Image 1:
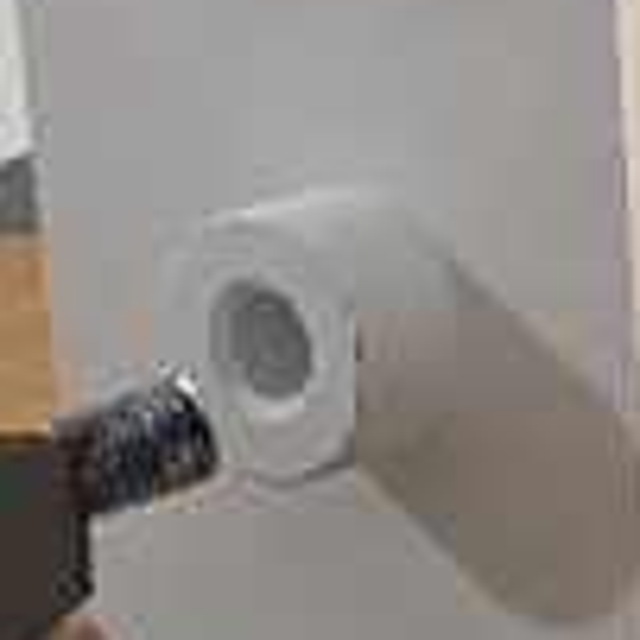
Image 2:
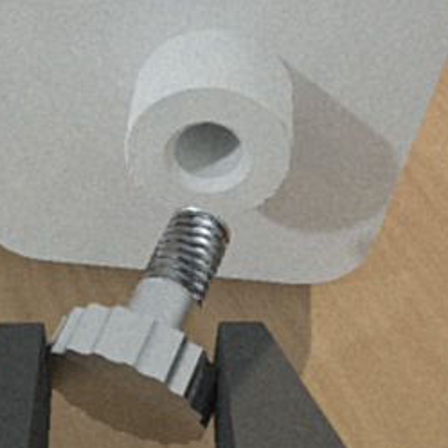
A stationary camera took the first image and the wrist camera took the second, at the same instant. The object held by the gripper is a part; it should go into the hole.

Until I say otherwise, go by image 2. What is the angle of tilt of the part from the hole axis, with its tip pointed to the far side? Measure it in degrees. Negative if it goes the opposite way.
-7
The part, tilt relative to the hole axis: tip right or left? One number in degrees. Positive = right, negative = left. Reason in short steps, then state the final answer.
Tip at [201, 227]
30 mm back along its center line: [123, 395]
If it were straight, that would be at [185, 396]
The difference has a component of 62.1 px left
At about 7.61 px/mm, that's 62.1 / 7.61 = 8.2 mm
Its tail end leans asin(8.2 / 30) = 16° that way, so its tip points right
So: 16
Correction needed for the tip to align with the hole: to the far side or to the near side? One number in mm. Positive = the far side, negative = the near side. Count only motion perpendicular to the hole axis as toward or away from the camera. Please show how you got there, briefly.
Image 2: tip at [201, 227], hole at [207, 158]
Image 1: tip at [193, 428], hole at [259, 350]
Let g be the gap along the axis, d the offset away from image 2's camera, and s the offset to the right in image 2
s ≈ 0.1 mm
In image 2 it looks 9.9 mm out along the axis: 0.65 g + 0.76 d = 9.9
In image 1 it looks 5.1 mm across the axis (down is positive): 0.96 d + 0.28 s = 5.1
Solving: g = 9.1 mm, d = 5.3 mm
So: -5.3
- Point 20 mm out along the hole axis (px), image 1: [97, 398]
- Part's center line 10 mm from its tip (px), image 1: [96, 462]
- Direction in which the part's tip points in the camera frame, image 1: [0.87, -0.31, 0.39]
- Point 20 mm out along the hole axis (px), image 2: [197, 257]
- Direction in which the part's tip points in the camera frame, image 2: [0.37, -0.83, 0.41]
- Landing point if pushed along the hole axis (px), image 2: [205, 185]
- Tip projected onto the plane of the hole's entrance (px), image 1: [265, 406]
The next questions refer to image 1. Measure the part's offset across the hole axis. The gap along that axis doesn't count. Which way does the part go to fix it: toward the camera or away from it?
Toward the camera, 1.4 mm.
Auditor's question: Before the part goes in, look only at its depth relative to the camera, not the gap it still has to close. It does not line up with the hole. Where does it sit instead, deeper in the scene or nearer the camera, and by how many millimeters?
Deeper in the scene, 1.4 mm
